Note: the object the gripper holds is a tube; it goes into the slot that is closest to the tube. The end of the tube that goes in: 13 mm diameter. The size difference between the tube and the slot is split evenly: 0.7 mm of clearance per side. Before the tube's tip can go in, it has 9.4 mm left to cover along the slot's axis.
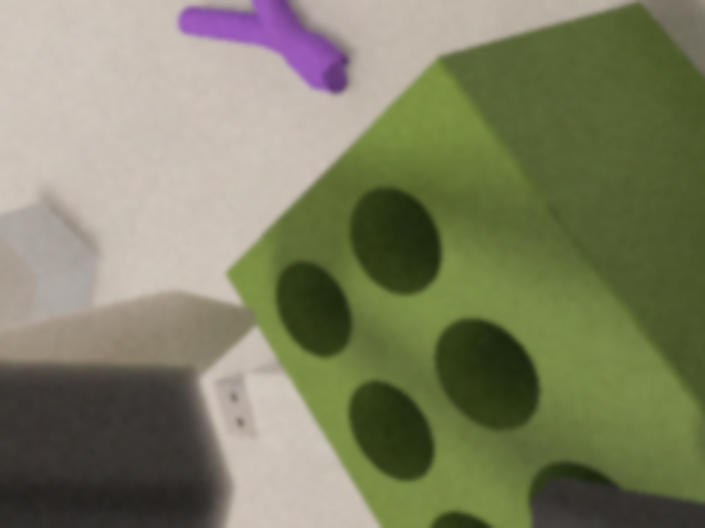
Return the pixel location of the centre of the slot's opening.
(312, 309)
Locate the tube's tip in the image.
(249, 318)
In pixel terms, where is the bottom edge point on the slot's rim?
(333, 356)
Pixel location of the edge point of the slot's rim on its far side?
(281, 321)
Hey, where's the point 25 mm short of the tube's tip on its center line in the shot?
(96, 356)
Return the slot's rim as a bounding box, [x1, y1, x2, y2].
[275, 261, 352, 357]
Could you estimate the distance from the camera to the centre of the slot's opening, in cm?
16.4 cm
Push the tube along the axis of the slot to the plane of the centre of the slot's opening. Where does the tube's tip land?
(298, 299)
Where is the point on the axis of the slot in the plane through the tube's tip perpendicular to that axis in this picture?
(262, 328)
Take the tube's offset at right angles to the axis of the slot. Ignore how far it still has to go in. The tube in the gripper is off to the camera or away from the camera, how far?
Away from the camera, 1.8 mm.
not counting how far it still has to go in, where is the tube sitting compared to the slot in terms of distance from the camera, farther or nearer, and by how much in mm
farther, 1.8 mm
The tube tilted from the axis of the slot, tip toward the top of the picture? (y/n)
no
